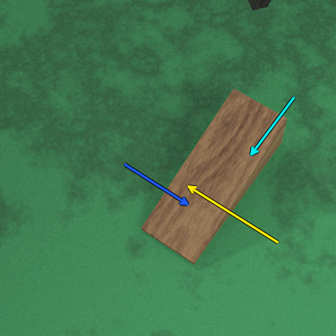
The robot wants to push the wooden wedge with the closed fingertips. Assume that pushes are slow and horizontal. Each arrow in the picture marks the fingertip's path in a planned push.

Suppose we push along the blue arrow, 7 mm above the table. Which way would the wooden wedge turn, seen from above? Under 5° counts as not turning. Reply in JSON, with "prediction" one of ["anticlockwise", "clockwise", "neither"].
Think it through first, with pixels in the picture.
The push goes from [125, 164] to [187, 204].
In the picture, it goes mostly right.
The center of mass is at [226, 160].
The push's line passes below the center of mass.
Pushing right, below the center of mass, turns it counterclockwise.
Answer: {"prediction": "anticlockwise"}
